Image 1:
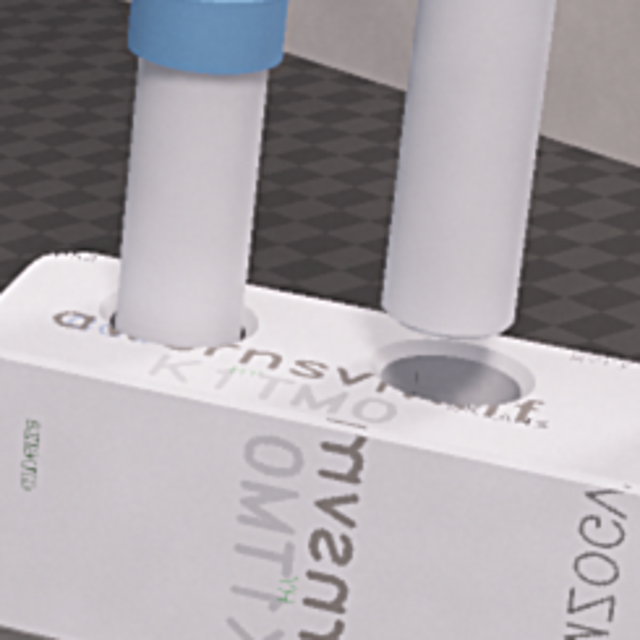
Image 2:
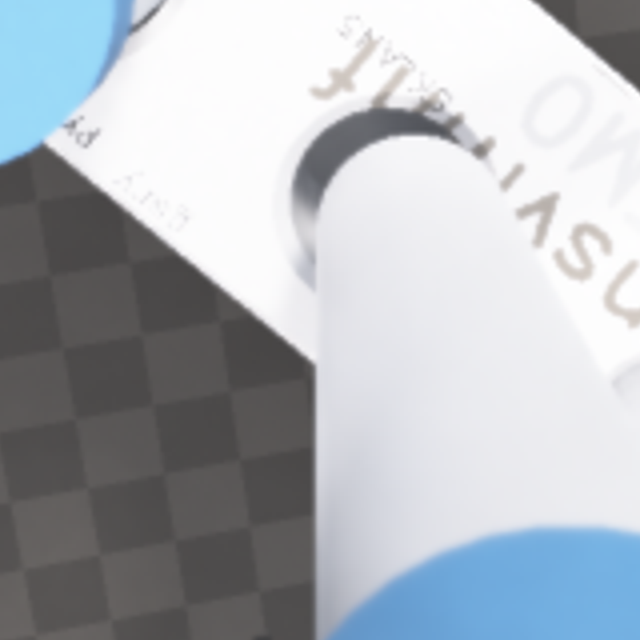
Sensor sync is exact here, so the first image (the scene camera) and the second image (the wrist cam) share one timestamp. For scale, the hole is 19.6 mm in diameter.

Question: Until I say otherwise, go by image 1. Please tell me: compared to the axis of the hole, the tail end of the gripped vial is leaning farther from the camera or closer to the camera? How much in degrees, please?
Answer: 0.0 degrees
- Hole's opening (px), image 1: (452, 372)
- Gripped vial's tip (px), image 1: (446, 316)
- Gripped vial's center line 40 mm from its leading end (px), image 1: (481, 42)
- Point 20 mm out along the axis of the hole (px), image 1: (469, 239)
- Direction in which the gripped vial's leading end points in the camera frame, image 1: [-0.06, 0.95, 0.31]
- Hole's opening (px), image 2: (386, 206)
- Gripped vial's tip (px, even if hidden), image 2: (412, 228)
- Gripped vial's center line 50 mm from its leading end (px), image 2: (470, 450)
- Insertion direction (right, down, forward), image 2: [0.00, -0.11, 0.99]
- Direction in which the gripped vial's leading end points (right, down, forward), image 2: [0.00, -0.11, 0.99]
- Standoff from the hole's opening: 9 mm
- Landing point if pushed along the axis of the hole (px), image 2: (406, 205)
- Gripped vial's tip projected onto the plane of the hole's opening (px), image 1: (439, 373)
